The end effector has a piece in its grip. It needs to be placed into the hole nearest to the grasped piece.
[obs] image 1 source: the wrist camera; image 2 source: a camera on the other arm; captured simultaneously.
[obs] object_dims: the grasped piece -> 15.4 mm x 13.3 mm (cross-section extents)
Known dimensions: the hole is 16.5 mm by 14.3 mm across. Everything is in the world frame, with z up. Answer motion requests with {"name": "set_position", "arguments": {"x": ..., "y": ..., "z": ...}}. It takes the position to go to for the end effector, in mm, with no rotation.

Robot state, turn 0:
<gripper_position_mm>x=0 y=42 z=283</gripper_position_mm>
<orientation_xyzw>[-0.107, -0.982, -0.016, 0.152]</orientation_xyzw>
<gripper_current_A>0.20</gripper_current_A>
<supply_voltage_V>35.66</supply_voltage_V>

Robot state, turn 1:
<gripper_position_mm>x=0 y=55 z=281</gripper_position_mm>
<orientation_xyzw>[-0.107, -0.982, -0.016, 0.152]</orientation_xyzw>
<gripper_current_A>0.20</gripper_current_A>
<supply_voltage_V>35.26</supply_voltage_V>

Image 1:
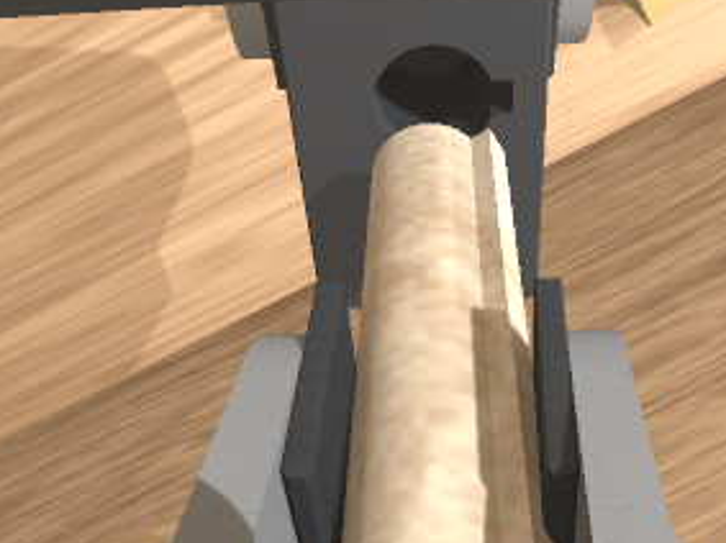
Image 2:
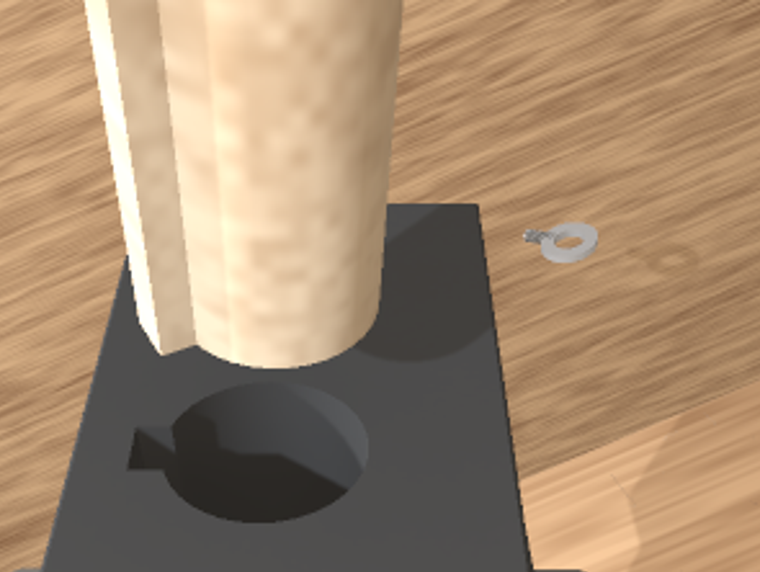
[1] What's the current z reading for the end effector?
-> 281 mm

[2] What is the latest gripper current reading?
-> 0.20 A
